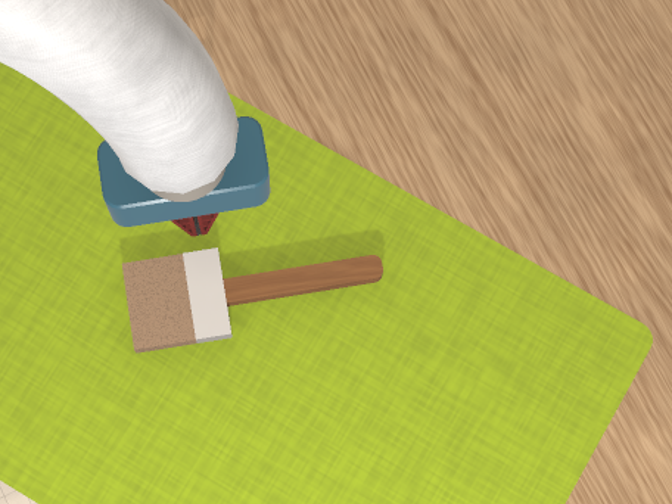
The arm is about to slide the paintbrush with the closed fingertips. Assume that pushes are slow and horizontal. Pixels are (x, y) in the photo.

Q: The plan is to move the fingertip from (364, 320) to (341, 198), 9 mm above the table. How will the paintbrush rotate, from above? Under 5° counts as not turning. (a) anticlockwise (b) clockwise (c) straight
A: a
